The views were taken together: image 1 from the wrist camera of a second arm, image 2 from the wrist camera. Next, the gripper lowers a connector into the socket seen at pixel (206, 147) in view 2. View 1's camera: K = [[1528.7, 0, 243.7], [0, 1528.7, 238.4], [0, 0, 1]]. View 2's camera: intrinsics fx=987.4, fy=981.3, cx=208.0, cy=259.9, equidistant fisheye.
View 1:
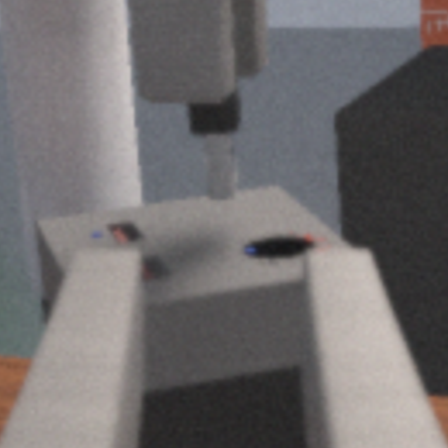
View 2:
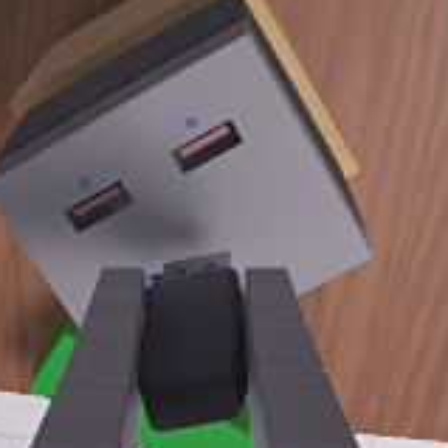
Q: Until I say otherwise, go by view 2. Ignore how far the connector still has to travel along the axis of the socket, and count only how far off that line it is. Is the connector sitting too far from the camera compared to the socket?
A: Yes

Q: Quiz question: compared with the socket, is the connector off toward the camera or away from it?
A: Away from it

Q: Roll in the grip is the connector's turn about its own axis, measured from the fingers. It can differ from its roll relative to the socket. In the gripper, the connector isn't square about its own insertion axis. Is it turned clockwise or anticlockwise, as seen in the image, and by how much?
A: anticlockwise, 13.1°

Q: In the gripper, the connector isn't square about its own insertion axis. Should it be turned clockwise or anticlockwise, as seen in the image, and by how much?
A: clockwise, 13.1°

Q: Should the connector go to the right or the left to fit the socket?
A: It should go to the right.

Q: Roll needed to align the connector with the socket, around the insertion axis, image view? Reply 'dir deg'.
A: ccw 17.3

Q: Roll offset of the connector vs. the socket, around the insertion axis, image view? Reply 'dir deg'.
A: cw 17.3

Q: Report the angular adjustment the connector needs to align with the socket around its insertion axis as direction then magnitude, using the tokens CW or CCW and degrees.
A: CCW 17.3
